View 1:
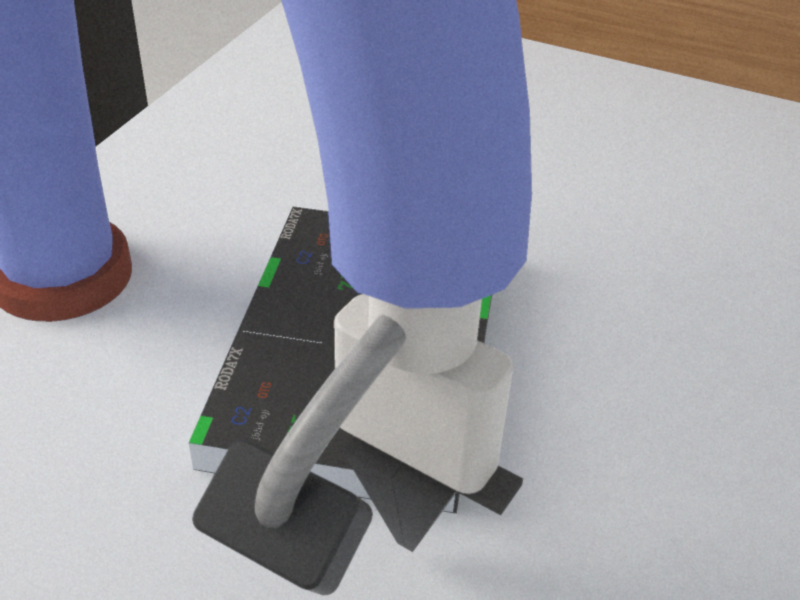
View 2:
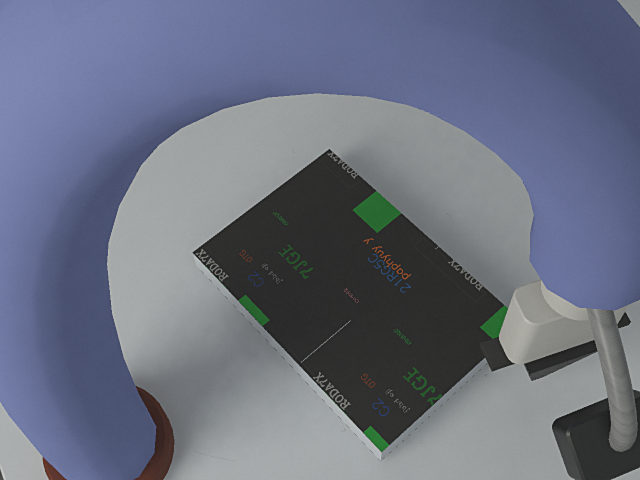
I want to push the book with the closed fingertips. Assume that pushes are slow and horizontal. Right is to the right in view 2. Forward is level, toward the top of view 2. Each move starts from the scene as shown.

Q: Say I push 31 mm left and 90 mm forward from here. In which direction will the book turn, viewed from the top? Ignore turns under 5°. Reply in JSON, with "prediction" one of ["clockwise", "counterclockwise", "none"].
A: {"prediction": "counterclockwise"}

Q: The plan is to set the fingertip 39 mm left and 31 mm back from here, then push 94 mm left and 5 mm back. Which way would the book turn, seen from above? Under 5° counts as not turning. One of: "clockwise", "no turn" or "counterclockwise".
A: clockwise

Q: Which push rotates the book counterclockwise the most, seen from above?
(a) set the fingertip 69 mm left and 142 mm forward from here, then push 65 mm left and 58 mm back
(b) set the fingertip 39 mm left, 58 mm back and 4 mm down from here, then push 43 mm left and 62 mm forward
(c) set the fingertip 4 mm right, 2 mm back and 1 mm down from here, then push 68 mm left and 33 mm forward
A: (a)

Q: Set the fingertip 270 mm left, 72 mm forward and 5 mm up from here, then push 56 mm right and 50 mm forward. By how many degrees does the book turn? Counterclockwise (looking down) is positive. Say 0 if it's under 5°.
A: -17

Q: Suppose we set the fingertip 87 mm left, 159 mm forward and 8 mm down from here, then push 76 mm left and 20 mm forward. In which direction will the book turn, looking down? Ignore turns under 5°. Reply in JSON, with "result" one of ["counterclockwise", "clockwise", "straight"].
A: {"result": "counterclockwise"}

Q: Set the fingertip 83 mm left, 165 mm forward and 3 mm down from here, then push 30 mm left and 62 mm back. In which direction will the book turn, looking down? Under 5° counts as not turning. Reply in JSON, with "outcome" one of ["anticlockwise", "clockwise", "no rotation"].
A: {"outcome": "no rotation"}

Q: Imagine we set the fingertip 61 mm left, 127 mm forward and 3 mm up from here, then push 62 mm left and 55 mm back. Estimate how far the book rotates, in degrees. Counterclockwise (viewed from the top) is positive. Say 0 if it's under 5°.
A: 0

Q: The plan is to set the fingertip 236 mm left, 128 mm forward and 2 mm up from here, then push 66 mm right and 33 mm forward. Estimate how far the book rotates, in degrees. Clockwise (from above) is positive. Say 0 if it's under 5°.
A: 10

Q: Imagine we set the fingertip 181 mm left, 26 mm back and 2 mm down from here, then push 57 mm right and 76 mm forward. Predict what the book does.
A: It slides, and turns counterclockwise by about 10° (seen from above).
